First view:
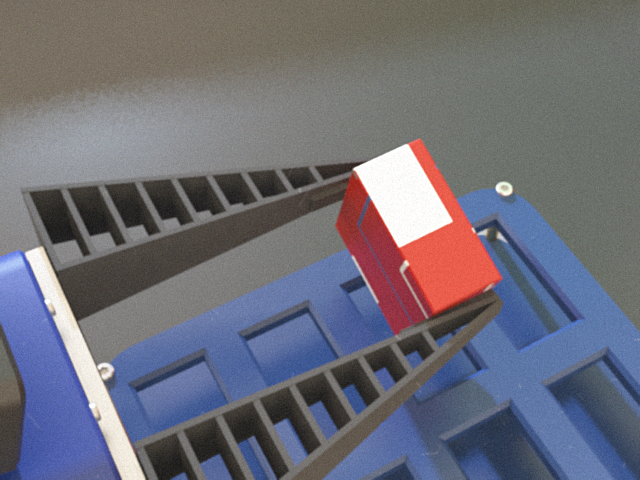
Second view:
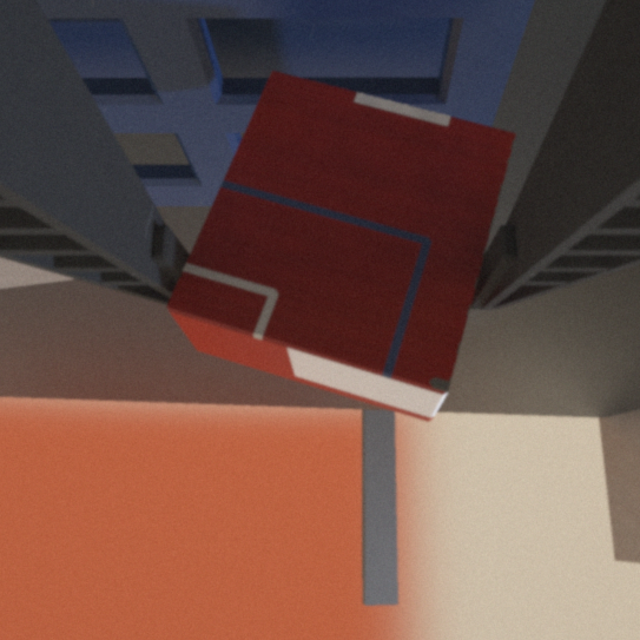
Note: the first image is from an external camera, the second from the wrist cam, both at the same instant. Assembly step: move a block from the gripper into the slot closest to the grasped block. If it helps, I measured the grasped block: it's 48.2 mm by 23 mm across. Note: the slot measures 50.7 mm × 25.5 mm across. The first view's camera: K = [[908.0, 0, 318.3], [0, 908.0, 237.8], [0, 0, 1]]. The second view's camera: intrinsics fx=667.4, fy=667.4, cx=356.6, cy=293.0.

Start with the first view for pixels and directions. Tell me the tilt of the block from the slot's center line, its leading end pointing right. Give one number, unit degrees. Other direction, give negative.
-8

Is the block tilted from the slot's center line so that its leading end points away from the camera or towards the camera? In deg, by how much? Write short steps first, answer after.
Leading end at (396, 272)
50 mm back along its center line: (425, 225)
If it were straight, that would be at (408, 181)
The difference has a component of 36.5 px towards the camera
At about 2.7 px/mm, that's 36.5 / 2.7 = 13.5 mm
Its tail end leans asin(13.5 / 50) = 16° that way, so its leading end points away from the camera
=> away, 16°

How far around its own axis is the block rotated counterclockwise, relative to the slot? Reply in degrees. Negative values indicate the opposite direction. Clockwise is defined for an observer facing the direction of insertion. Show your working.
Across its leading end, its midline runs from (364, 213) to (430, 332)
Matched to the slot, that would run from (364, 214) to (430, 332)
So it's rolled about 0°
=> 0

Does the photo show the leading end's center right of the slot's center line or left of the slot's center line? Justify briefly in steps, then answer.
Leading end at (396, 272), slot at (412, 325)
Gap along the axis ≈ 17.0 mm
Pushed straight in, it lands at (393, 297)
Its miss has a component of 22.6 px left
Scale that way ≈ 2.83 px/mm
Offset = 22.6 / 2.83 = 8.0 mm
=> left

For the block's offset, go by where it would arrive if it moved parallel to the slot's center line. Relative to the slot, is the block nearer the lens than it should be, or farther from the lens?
Farther

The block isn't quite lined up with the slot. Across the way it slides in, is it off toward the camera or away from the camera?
away
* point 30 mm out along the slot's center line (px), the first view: (420, 280)
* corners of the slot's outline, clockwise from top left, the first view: (345, 286), (405, 258), (483, 367), (419, 400)
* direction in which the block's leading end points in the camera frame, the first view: [-0.09, 0.31, 0.95]
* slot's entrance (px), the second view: (327, 65)
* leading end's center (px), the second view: (389, 135)
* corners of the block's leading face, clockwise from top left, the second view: (276, 70), (513, 132), (490, 192), (286, 137)
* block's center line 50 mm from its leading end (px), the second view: (311, 358)
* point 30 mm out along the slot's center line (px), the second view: (325, 191)
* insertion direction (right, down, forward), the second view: [0.00, -0.95, 0.31]
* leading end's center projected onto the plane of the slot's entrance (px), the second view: (388, 65)
